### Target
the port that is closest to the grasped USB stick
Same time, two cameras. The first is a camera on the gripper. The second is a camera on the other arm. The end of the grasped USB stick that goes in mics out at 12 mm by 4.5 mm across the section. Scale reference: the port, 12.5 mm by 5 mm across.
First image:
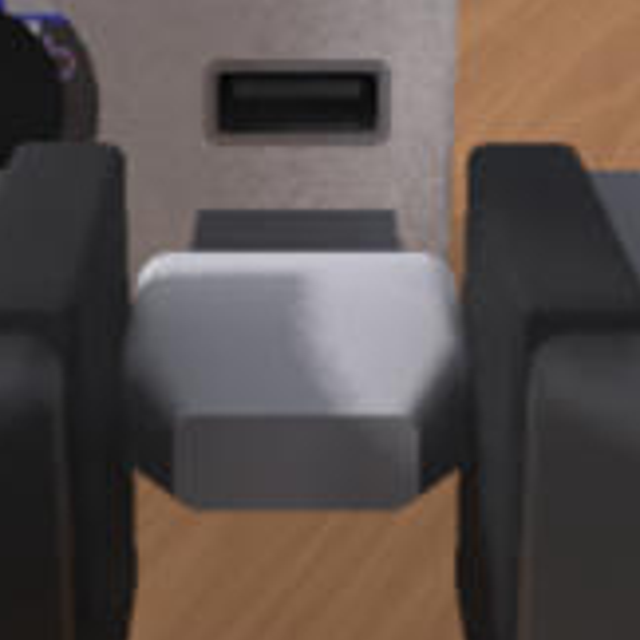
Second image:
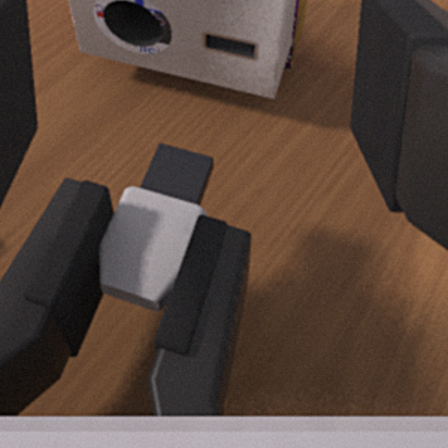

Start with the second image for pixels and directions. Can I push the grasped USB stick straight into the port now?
Yes. It's lined up and straight, so slide it straight in.
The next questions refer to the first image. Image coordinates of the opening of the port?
(297, 102)
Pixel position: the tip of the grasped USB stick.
(296, 242)
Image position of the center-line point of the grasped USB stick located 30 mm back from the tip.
(296, 454)
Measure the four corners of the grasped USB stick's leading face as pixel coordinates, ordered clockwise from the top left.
(196, 207), (396, 207), (394, 277), (197, 277)
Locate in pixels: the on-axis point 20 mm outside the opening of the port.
(297, 179)
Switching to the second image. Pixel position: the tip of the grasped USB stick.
(186, 155)
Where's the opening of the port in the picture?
(229, 45)
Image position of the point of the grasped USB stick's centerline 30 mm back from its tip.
(132, 292)
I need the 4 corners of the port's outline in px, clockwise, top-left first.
(205, 33), (255, 44), (254, 58), (205, 47)
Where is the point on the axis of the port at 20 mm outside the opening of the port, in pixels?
(205, 108)
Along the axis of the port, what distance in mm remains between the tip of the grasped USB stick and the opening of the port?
33 mm
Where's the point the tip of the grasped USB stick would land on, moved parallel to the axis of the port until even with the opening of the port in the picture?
(229, 46)
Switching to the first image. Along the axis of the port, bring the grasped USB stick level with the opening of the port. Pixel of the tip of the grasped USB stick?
(296, 104)
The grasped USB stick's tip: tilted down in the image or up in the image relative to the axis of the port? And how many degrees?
0 degrees
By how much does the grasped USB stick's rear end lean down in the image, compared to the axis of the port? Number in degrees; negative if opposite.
0
